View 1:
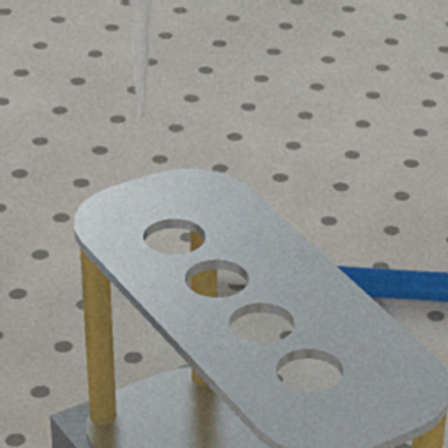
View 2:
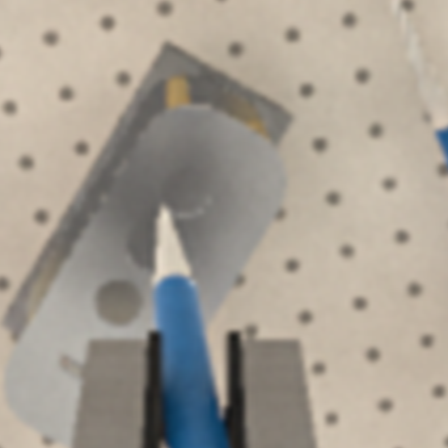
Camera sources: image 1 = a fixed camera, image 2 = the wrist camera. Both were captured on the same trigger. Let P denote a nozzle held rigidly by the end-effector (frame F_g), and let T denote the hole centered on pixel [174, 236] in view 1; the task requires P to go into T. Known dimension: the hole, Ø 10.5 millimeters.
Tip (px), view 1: (140, 114)
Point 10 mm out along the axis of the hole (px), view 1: (173, 187)
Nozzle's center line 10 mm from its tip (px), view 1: (140, 58)
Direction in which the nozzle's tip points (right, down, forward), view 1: [-0.11, 0.79, 0.60]
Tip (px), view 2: (163, 210)
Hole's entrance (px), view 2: (184, 193)
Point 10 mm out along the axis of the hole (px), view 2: (185, 205)
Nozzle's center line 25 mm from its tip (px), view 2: (169, 250)
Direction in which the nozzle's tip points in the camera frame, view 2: [-0.06, -0.16, 0.99]
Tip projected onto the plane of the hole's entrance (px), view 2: (162, 178)
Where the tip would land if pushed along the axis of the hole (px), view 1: (144, 244)

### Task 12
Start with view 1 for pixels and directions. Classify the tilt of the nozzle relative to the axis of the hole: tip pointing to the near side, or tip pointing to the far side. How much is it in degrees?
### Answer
1 degree to the near side

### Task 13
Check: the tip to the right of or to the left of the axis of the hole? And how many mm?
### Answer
5.0 mm left

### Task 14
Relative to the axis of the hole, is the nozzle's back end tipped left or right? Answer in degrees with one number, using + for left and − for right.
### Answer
-1

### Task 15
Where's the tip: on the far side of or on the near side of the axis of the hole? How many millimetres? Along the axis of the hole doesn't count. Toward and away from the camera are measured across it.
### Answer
2.3 mm to the near side

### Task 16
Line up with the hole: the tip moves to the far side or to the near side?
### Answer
Far side

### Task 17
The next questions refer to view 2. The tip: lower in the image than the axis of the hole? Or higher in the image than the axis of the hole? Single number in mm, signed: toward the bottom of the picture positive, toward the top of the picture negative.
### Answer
-3.1

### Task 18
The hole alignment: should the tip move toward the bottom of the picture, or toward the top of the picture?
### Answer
Down

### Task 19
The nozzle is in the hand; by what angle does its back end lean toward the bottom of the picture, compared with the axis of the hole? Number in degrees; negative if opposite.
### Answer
0
